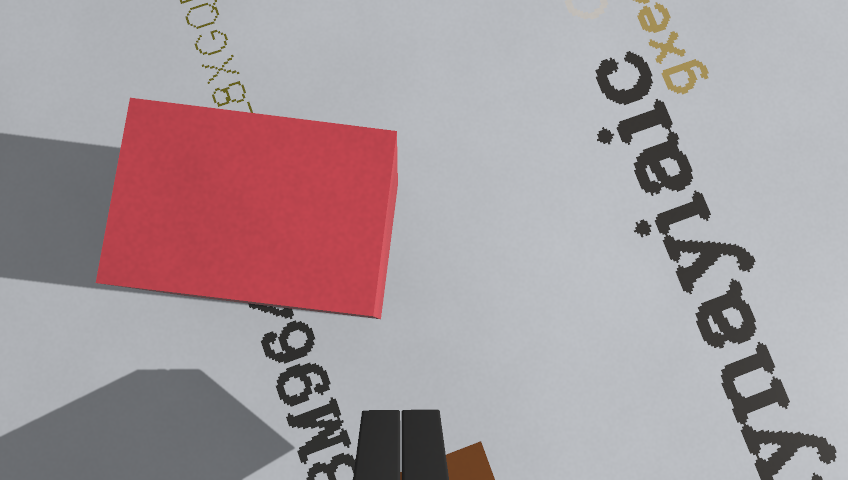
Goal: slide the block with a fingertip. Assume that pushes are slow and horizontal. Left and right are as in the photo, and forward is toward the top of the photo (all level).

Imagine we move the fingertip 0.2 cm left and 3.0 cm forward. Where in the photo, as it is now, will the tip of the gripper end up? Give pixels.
(388, 256)

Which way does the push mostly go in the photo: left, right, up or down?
up

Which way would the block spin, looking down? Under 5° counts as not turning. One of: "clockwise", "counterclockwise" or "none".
counterclockwise

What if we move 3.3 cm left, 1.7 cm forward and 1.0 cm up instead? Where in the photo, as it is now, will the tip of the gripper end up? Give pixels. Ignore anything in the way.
(174, 341)

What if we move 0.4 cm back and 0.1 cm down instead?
(400, 474)
